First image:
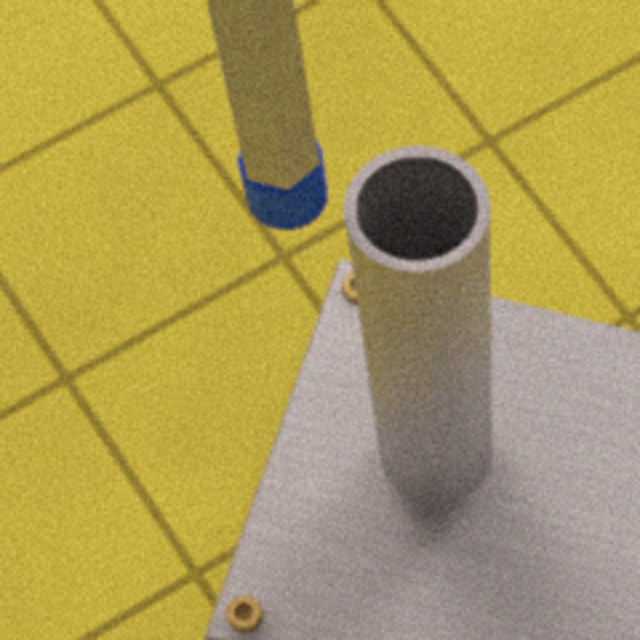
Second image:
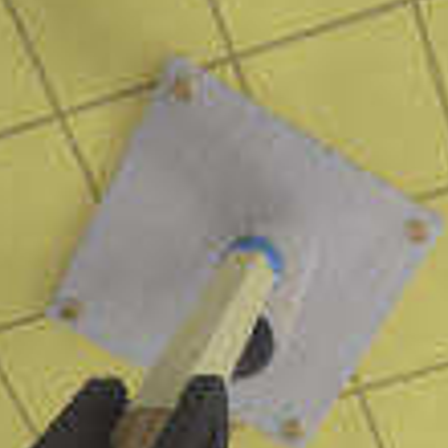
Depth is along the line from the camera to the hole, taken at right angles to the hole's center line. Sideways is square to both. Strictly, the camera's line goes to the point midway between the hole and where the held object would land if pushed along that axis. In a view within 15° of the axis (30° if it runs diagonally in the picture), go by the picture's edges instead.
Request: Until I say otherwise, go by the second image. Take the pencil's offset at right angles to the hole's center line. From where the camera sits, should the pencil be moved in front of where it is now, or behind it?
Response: behind
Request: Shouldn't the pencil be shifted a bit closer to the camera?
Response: No
